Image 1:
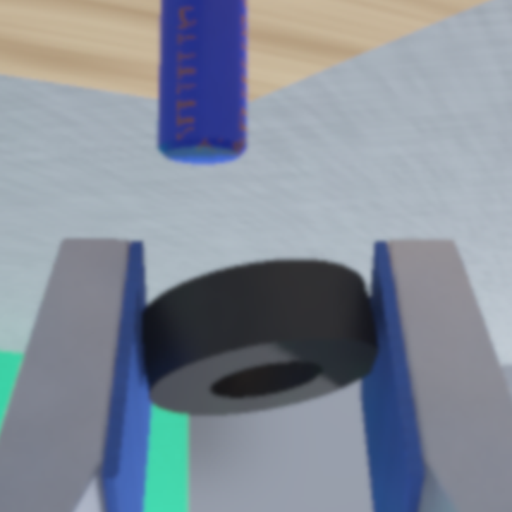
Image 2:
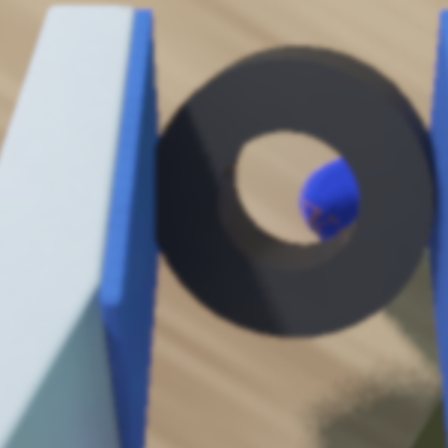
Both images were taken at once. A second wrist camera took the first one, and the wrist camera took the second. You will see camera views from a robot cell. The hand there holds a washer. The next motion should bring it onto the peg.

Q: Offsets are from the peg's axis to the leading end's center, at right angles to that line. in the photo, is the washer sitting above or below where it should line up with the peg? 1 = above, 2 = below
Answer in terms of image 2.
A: 1
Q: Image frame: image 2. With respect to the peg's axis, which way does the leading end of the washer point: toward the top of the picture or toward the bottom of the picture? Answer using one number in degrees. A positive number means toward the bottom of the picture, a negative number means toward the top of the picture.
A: -14.1
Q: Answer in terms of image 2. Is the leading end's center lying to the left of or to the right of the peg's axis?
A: Left
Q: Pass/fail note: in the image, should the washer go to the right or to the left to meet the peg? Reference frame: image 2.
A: To the right
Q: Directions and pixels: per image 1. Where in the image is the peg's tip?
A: (202, 156)
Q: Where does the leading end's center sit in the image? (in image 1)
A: (252, 304)
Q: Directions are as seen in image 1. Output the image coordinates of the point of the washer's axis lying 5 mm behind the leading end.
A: (262, 358)
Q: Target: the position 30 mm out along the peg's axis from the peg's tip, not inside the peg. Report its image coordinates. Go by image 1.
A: (200, 508)
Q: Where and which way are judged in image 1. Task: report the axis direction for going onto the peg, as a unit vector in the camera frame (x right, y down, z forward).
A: [0.00, -0.99, 0.17]
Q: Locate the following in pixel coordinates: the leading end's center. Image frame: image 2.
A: (302, 178)
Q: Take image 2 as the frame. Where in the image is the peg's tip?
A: (352, 204)
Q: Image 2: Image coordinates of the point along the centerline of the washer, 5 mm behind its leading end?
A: (292, 195)
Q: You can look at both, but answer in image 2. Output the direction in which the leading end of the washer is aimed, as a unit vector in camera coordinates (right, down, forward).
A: [0.16, -0.11, 0.98]
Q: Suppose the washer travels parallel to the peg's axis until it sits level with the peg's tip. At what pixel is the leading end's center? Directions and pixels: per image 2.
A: (299, 180)
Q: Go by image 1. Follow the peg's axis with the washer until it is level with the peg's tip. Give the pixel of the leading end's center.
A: (252, 161)
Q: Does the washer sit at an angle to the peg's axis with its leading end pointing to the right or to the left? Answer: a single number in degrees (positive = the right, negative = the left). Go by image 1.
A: -9.5
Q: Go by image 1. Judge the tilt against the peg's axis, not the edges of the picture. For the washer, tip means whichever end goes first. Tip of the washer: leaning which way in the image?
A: Left
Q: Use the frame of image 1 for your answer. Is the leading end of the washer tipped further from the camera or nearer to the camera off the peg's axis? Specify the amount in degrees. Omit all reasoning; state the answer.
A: 14.4° further
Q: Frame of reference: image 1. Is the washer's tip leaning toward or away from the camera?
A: It's leaning away from the camera.
